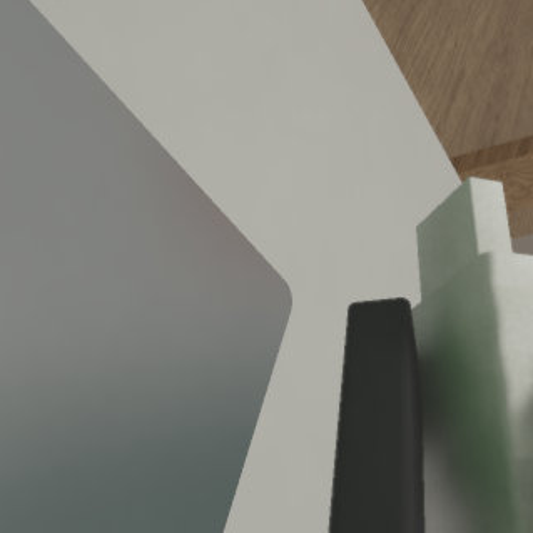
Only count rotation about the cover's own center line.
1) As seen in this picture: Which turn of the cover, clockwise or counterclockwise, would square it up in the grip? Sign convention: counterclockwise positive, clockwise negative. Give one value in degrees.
31
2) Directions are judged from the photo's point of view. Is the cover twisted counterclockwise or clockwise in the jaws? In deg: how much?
31 degrees clockwise
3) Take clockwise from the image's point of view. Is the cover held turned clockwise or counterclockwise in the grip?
Clockwise
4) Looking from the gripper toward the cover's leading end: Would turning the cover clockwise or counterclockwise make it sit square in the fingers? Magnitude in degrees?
31 degrees counterclockwise
